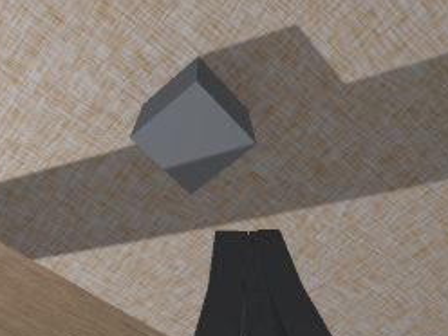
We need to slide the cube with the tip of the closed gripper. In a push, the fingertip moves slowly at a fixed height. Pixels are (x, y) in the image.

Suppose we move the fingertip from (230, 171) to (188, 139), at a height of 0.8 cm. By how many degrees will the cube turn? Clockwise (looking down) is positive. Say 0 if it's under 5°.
37
